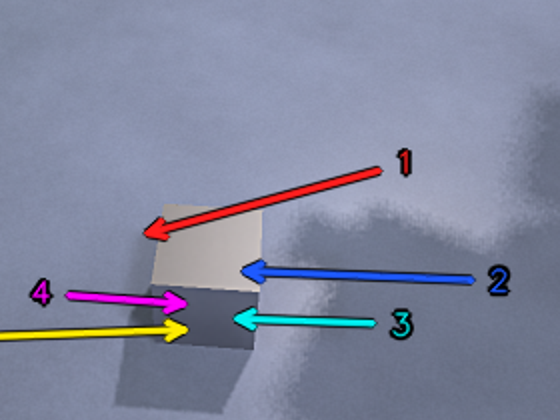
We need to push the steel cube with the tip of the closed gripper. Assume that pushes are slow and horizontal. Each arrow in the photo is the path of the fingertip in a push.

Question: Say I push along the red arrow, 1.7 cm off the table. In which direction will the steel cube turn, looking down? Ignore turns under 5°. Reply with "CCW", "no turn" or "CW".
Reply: CCW
